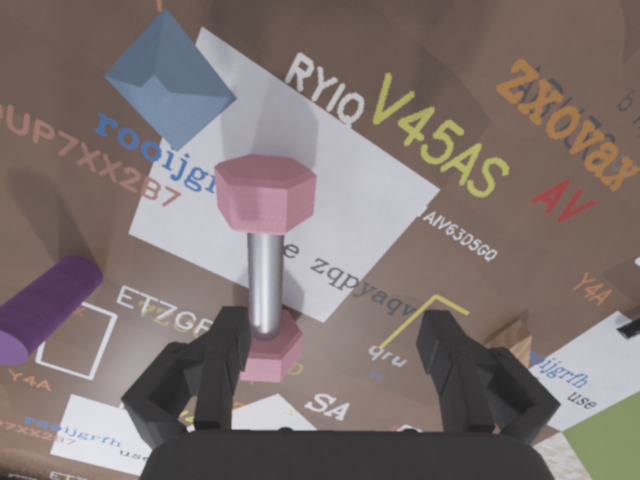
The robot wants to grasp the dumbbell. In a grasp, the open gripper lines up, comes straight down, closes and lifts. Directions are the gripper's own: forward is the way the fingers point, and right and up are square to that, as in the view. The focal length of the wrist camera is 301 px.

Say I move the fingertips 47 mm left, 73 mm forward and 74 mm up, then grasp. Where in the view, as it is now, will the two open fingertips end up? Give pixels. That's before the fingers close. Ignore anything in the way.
[177, 125] and [322, 129]

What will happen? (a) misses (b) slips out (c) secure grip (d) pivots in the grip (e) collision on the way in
a

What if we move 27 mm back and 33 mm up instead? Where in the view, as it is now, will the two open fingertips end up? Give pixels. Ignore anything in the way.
[224, 313] and [462, 317]

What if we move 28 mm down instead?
[254, 363] and [409, 365]

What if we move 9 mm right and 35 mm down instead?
[274, 373] and [424, 375]

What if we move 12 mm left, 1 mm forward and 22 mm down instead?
[230, 353] and [386, 356]
